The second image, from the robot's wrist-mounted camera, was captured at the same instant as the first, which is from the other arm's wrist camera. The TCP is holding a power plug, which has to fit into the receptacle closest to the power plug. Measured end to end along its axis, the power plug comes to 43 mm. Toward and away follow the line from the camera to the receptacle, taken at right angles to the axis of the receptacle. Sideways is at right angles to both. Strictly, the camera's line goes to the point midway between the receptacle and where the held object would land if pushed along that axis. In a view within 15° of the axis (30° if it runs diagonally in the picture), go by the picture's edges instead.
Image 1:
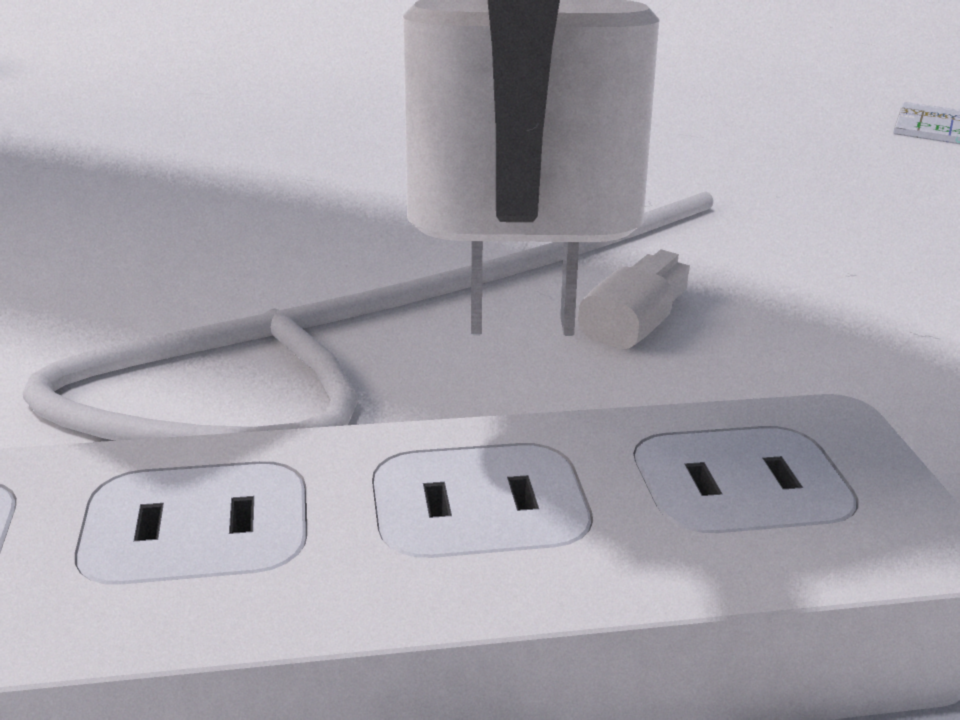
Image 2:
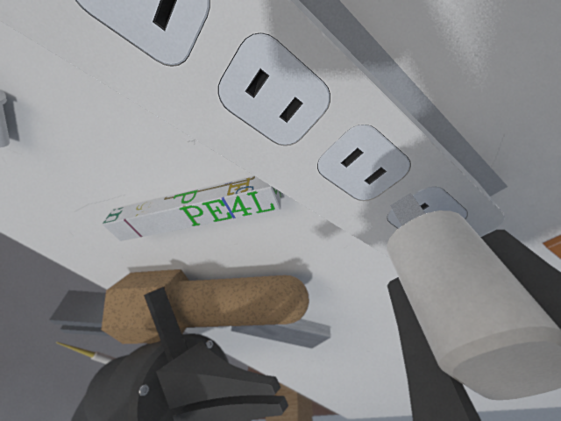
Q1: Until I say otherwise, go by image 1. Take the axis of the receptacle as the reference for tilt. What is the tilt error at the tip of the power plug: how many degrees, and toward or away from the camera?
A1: 6° toward the camera
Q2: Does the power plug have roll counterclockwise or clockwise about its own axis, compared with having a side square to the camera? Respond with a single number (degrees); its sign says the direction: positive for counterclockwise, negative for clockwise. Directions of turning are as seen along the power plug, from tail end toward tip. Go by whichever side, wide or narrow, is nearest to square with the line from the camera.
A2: 3
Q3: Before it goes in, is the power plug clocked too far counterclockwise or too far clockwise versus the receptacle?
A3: clockwise
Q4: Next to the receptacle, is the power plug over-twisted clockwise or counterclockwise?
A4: clockwise
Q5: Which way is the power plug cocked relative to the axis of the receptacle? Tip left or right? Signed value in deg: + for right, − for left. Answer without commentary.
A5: 1
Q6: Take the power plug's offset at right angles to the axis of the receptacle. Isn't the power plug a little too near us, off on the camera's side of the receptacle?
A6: No
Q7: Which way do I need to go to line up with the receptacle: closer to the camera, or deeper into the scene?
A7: Closer to the camera.
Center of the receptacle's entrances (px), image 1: (480, 495)
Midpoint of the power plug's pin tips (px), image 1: (521, 327)
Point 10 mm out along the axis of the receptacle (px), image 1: (482, 440)
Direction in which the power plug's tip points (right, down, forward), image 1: [-0.01, 0.90, 0.43]
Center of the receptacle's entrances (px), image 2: (363, 167)
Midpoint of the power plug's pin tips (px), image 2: (410, 212)
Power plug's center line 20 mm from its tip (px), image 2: (446, 266)
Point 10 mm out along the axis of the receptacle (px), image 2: (369, 184)
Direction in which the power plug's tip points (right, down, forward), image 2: [-0.03, -0.63, 0.77]
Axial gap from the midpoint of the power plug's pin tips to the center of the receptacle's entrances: 24.4 mm
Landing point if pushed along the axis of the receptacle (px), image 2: (388, 164)
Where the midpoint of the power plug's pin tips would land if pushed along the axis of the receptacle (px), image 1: (513, 467)
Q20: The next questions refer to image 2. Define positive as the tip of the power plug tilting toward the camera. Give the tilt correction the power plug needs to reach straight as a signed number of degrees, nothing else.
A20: 2
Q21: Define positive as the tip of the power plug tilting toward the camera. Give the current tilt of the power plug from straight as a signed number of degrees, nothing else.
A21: -2
